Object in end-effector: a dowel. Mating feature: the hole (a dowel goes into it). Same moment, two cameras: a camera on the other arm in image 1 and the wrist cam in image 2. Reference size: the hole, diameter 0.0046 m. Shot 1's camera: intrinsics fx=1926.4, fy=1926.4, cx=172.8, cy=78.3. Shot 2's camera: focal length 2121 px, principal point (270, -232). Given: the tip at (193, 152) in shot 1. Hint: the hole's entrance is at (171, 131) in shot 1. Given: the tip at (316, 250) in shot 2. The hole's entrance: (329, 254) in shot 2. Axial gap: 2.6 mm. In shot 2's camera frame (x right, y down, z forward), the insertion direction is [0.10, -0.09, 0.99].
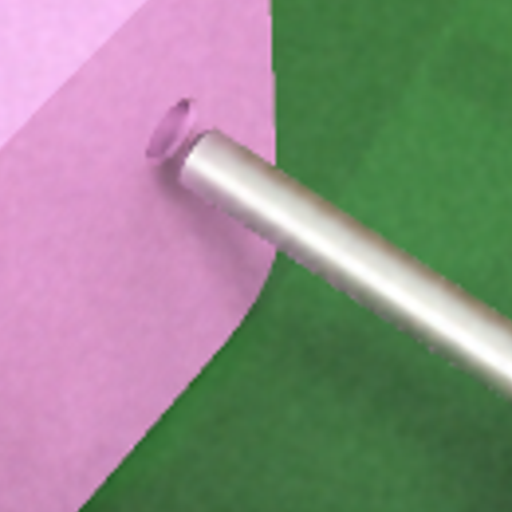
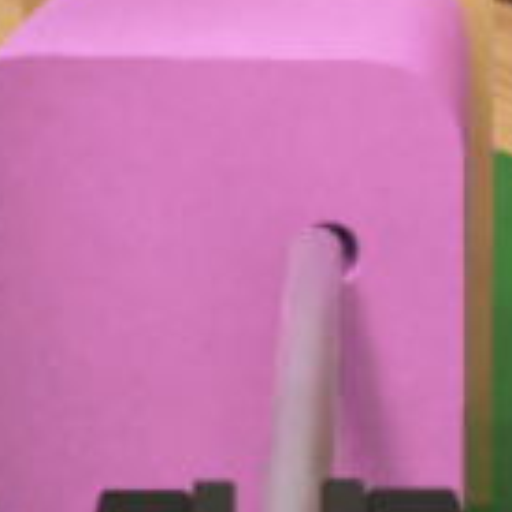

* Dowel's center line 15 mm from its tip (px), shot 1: (384, 278)
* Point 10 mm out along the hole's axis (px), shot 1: (291, 211)
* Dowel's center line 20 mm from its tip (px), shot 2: (306, 362)
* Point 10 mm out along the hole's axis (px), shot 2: (320, 296)
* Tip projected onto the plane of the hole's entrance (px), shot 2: (318, 240)
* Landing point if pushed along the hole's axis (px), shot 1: (162, 131)
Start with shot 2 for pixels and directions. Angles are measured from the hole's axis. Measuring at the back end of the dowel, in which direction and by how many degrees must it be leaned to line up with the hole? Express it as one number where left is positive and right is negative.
+3°
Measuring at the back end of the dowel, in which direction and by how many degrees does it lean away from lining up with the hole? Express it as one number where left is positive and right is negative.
-3°
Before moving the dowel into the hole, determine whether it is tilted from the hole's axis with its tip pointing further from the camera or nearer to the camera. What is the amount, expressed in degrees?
4 degrees nearer
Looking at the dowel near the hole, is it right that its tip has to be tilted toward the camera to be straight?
No
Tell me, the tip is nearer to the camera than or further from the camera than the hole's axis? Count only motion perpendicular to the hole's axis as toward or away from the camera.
Nearer
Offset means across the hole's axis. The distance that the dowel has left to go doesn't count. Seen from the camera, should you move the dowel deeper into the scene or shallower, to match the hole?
Deeper
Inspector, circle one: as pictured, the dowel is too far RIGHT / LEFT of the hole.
Left
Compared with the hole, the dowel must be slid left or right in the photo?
Right
